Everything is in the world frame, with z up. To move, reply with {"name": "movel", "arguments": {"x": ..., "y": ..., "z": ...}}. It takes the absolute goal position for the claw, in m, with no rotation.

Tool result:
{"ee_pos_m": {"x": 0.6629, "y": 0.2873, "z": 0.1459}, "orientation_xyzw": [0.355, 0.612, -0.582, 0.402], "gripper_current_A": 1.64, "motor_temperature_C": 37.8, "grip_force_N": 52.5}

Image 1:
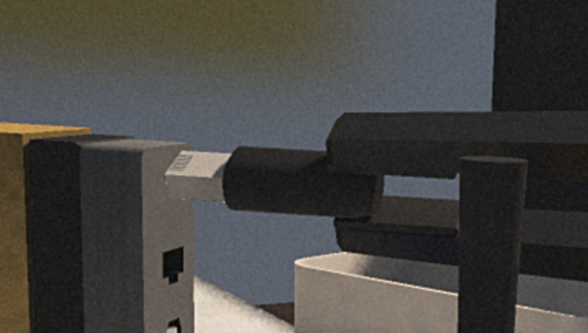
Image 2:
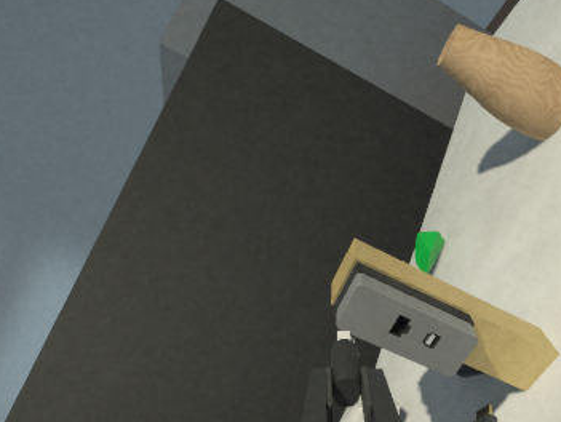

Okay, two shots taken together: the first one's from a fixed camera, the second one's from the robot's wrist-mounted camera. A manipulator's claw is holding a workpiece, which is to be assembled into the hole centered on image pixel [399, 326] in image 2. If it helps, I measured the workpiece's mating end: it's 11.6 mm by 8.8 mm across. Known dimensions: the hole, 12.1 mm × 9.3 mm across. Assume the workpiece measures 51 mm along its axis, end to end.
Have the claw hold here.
{"name": "movel", "arguments": {"x": 0.6629, "y": 0.2873, "z": 0.1459}}

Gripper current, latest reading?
1.64 A
